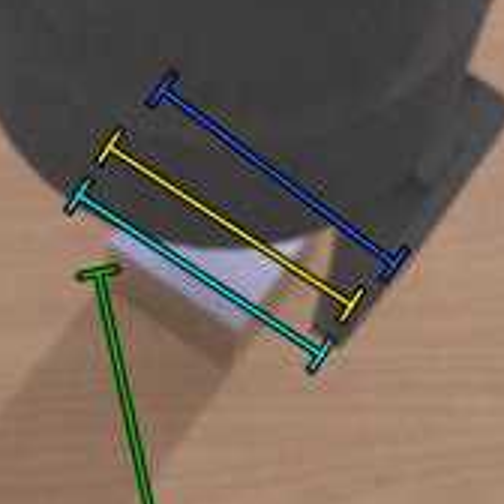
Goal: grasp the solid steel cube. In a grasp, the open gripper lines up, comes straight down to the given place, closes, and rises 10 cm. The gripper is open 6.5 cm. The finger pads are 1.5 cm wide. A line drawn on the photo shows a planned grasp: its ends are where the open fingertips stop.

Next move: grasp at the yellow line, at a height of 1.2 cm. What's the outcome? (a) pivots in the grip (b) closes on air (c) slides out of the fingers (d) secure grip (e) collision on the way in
d
